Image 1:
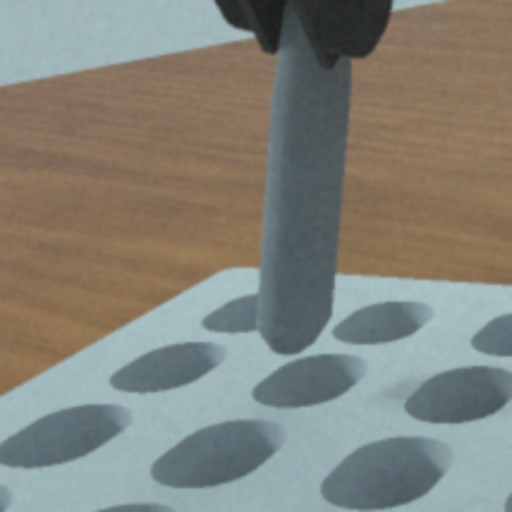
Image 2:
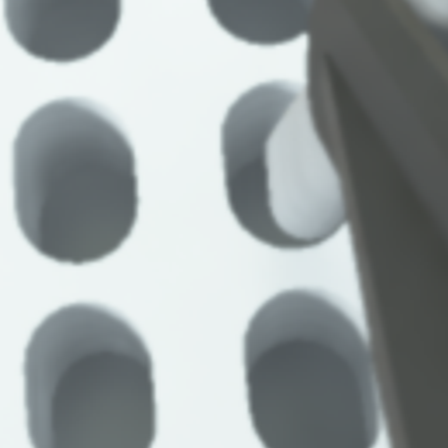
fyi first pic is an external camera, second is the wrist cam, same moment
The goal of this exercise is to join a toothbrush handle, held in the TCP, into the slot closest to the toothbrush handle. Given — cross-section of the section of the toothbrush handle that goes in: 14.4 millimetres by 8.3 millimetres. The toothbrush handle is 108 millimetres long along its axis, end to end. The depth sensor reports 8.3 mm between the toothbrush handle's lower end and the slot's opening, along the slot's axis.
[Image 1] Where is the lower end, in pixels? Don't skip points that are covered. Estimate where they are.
(293, 343)
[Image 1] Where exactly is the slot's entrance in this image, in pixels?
(311, 379)
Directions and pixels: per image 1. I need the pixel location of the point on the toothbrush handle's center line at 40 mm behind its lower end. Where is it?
(312, 98)
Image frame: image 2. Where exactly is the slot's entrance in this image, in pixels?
(286, 163)
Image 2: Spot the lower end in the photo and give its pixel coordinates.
(296, 187)
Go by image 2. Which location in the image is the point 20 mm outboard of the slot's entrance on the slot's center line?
(289, 116)
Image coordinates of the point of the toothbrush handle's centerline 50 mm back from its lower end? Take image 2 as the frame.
(407, 50)
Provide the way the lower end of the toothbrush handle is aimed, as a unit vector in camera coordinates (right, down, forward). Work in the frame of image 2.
[-0.02, 0.42, 0.91]
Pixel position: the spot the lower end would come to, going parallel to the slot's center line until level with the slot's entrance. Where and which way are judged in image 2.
(295, 204)
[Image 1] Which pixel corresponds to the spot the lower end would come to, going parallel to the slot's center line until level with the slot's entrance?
(298, 393)
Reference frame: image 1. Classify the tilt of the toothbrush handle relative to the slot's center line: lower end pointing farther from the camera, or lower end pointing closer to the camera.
farther
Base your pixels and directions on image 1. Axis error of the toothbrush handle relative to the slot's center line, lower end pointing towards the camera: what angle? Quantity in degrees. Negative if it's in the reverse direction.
-6
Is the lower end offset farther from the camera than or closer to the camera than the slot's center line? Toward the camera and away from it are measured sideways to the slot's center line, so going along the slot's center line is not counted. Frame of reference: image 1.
closer
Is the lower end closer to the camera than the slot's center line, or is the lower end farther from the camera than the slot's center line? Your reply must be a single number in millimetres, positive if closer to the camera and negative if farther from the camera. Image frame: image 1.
4.8
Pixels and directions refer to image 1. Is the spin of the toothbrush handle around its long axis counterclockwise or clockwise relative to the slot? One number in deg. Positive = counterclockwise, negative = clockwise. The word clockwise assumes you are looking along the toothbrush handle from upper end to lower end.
-2
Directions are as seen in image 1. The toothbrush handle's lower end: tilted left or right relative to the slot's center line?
left
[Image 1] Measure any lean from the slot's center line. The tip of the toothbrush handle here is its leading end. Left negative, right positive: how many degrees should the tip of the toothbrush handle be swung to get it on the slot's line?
9°
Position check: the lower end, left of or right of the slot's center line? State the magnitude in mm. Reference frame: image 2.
right, 0.7 mm
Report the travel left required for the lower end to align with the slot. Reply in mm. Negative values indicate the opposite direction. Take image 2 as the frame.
0.7
